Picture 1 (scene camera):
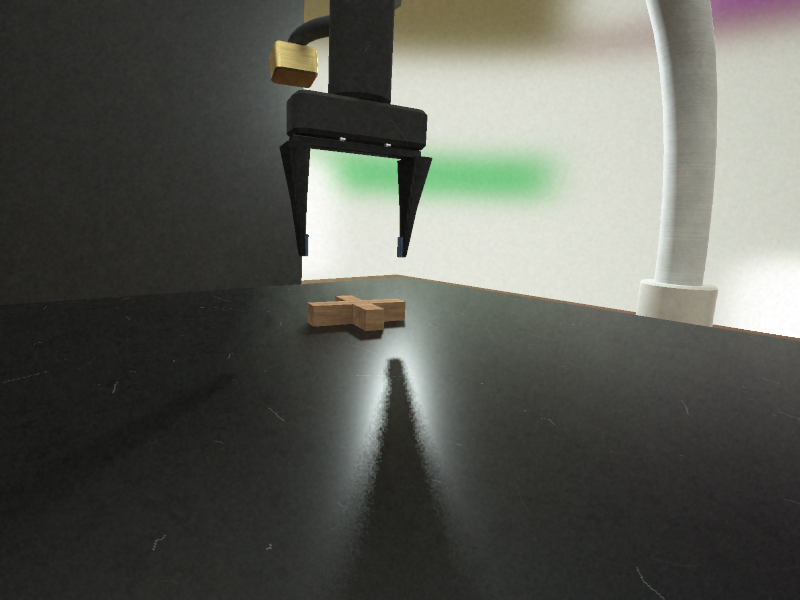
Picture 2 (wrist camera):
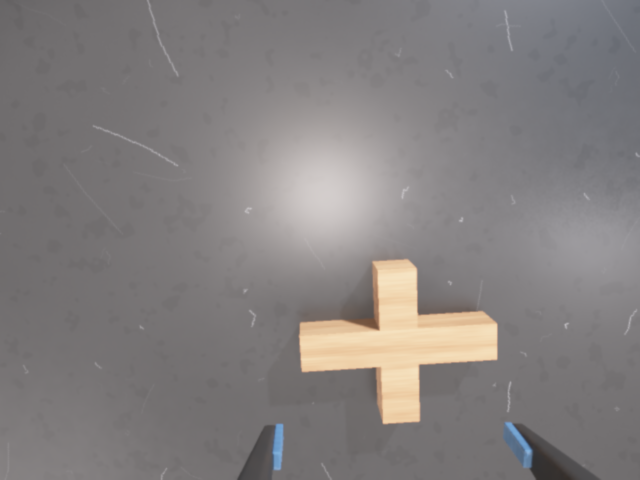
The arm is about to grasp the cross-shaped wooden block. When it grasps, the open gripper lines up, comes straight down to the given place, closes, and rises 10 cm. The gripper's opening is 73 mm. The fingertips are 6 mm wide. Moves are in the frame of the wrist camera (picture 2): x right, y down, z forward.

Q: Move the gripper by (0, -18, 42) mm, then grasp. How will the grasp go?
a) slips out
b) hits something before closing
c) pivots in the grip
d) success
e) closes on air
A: b

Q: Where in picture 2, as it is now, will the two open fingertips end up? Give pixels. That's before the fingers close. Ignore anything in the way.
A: (291, 346) and (464, 346)

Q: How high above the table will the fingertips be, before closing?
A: 9 mm

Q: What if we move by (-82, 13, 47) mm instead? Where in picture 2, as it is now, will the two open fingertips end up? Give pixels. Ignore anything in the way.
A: (100, 415) and (270, 414)

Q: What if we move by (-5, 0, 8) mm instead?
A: (271, 421) and (479, 420)
